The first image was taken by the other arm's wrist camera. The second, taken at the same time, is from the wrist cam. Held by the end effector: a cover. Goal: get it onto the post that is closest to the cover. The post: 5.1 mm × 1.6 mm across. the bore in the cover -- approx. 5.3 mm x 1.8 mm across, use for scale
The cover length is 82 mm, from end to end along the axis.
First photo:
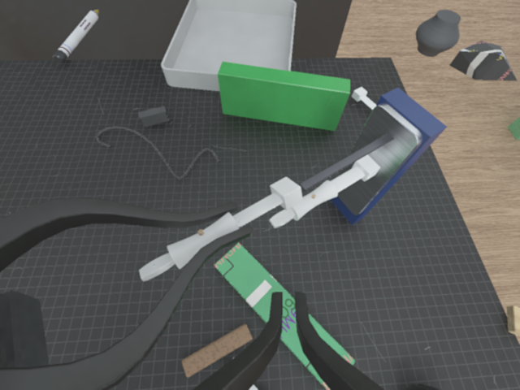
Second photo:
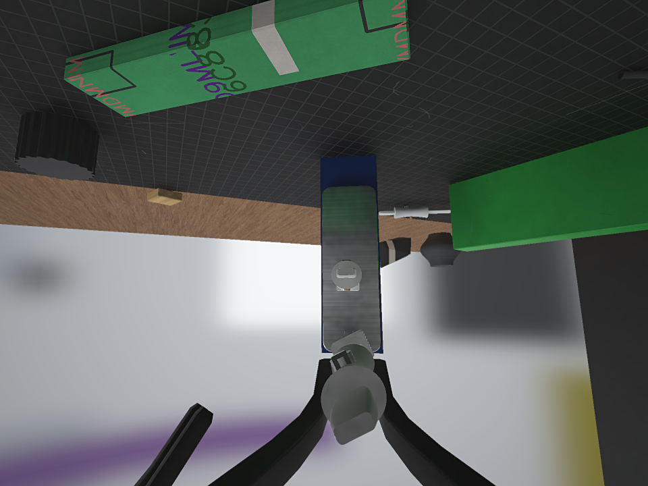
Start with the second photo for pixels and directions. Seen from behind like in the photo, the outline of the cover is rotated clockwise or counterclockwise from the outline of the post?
counterclockwise
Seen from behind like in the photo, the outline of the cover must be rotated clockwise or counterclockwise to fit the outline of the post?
clockwise
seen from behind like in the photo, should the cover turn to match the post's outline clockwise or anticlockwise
clockwise
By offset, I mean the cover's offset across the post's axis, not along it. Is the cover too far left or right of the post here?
right
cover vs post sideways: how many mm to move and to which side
2 mm, left
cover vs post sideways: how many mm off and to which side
2 mm, right
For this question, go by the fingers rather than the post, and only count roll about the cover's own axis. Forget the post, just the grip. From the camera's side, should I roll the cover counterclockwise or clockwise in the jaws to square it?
clockwise
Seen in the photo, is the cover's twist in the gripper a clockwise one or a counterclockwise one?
It's a counterclockwise twist.
